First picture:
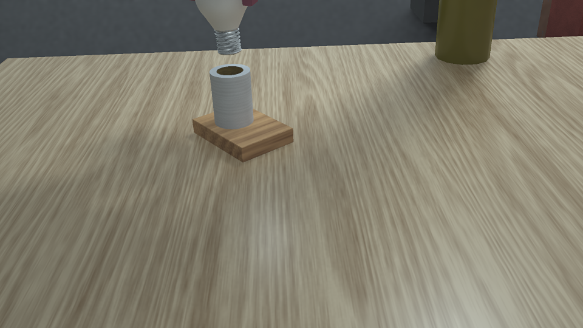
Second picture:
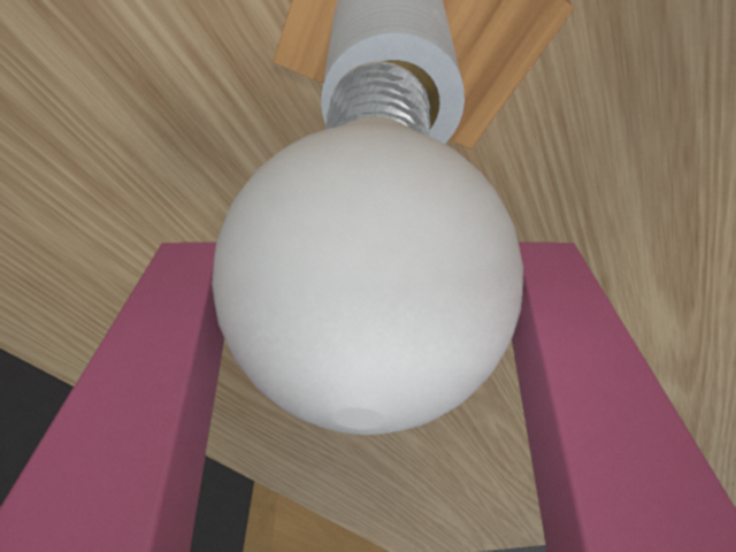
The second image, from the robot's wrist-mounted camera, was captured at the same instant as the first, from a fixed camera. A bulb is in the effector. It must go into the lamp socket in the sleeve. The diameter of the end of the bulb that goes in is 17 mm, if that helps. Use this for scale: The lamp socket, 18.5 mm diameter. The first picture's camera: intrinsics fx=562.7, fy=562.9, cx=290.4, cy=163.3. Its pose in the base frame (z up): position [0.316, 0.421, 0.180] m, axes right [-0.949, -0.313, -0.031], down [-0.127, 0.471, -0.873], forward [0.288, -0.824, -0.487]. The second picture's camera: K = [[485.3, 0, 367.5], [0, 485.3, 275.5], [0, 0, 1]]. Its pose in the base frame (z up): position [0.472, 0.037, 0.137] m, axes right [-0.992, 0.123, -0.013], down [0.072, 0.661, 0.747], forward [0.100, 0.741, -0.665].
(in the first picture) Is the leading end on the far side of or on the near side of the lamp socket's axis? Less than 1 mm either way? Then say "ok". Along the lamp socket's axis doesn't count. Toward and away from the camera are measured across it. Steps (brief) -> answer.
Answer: The first picture: leading end at (229, 51), lamp socket at (229, 70)
The second picture: leading end at (379, 107), lamp socket at (392, 106)
Let g be the gap along the axis, d the offset away from the first picture's camera, and s the offset to the right in the first picture
s ≈ 1.0 mm
In the first picture it looks 12.8 mm out along the axis: 0.94 g + 0.33 d = 12.8
In the second picture it looks -0.1 mm out along the axis: 0.49 g - 0.77 d - 0.41 s = -0.1
Solving: g = 11.2 mm, d = 6.8 mm
=> Far side

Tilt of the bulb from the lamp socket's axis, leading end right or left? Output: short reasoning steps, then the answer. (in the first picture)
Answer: Leading end at (229, 51)
30 mm back along its center line: (223, 7)
If it were straight, that would be at (225, 7)
The difference has a component of 2.2 px left
At about 1.53 px/mm, that's 2.2 / 1.53 = 1.4 mm
Its back end leans asin(1.4 / 30) = 3° that way, so its leading end points right
=> Right

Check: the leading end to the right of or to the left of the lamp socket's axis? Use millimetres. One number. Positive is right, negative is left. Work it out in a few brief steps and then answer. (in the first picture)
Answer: Leading end at (229, 51), lamp socket at (229, 70)
Gap along the axis ≈ 11.2 mm
Pushed straight in, it lands at (231, 67)
Its miss has a component of 1.5 px right
Scale that way ≈ 1.46 px/mm
Offset = 1.5 / 1.46 = 1.0 mm
=> 1.0
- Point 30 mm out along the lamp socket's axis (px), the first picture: (226, 27)
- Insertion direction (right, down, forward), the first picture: [0.03, 0.87, 0.49]
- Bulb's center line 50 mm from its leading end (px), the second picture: (362, 366)
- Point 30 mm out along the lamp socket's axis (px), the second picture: (396, 207)
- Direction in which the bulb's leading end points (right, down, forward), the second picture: [0.05, -0.77, 0.64]
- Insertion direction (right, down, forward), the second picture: [0.01, -0.75, 0.66]
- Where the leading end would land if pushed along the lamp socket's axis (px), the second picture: (379, 75)

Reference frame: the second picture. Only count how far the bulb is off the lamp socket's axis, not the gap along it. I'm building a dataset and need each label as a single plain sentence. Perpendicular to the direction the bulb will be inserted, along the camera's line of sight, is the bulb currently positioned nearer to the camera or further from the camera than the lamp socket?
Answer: It is positioned nearer to the camera.

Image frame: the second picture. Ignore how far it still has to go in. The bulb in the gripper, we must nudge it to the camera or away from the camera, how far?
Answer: Away from the camera, 6.3 mm.
